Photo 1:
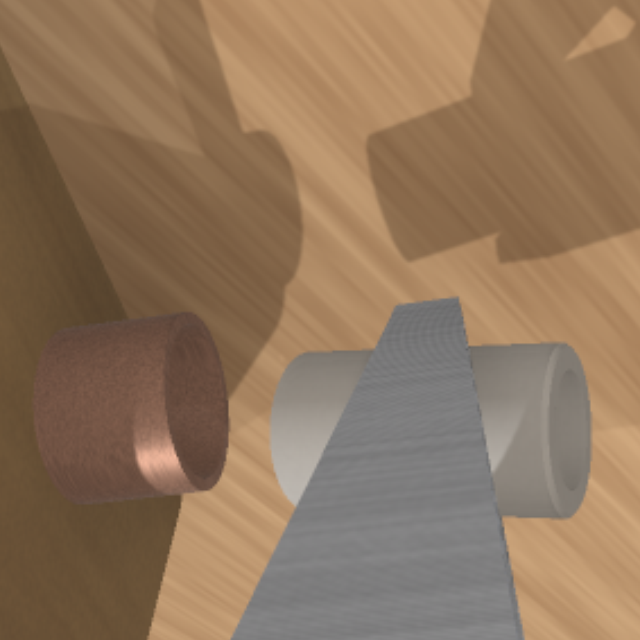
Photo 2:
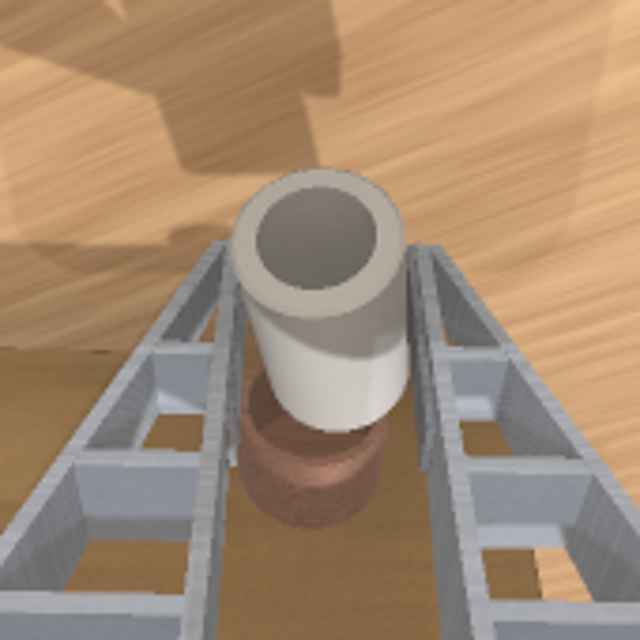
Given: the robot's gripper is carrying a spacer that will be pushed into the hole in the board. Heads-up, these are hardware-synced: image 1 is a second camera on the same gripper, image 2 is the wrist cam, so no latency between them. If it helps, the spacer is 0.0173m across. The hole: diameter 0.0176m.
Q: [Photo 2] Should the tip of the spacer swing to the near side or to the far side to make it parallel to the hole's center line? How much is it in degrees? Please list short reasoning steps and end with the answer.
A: If it were straight, the spacer would be seen about 40° from end-on
It's seen about 25° from end-on
Its back end leans 40 - 25 = 15° to the near side, so its tip points to the far side
Final answer: 15° to the near side
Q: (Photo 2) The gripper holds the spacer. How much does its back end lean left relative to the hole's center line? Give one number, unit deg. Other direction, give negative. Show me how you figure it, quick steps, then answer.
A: Tip at (338, 363)
20 mm back along its center line: (324, 283)
If it were straight, that would be at (346, 244)
The difference has a component of 20.0 px left
At about 9.28 px/mm, that's 20.0 / 9.28 = 2.2 mm
Its back end leans asin(2.2 / 20) = 6° that way, so its tip points right
Final answer: 6
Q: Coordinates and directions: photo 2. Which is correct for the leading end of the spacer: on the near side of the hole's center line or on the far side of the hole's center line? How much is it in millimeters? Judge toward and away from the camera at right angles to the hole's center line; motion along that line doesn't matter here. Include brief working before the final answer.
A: Photo 2: tip at (338, 363), hole at (313, 401)
Photo 1: tip at (311, 430), hole at (199, 400)
Let g be the gap along the axis, d the offset away from photo 2's camera, and s the offset to the right in photo 2
s ≈ 3.0 mm
In photo 2 it looks 4.8 mm out along the axis: 0.61 g + 0.79 d - 0.01 s = 4.8
In photo 1 it looks 11.7 mm out along the axis: 0.94 g + 0.26 d + 0.21 s = 11.7
Solving: g = 12.8 mm, d = -3.8 mm
Final answer: 3.8 mm to the near side
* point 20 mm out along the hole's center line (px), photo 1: (371, 379)
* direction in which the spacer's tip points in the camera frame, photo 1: [-0.92, 0.05, 0.40]
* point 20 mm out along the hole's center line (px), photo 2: (317, 298)
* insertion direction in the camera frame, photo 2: [-0.02, 0.77, 0.64]
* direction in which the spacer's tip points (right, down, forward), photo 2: [0.11, 0.57, 0.81]
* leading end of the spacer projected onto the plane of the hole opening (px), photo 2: (333, 427)
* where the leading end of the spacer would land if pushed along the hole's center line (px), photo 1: (200, 443)
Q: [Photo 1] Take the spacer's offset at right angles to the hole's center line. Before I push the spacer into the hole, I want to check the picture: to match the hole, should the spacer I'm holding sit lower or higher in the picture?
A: higher
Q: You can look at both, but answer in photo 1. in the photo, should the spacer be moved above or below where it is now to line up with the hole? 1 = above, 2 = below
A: 1
